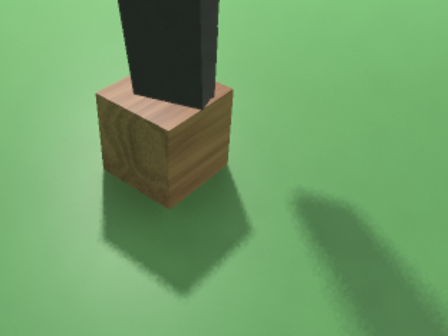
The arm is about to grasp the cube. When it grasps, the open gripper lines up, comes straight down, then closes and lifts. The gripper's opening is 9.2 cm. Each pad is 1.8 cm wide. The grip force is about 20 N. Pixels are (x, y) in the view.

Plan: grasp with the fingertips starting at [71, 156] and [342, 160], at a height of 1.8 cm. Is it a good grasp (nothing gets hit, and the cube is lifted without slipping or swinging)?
No
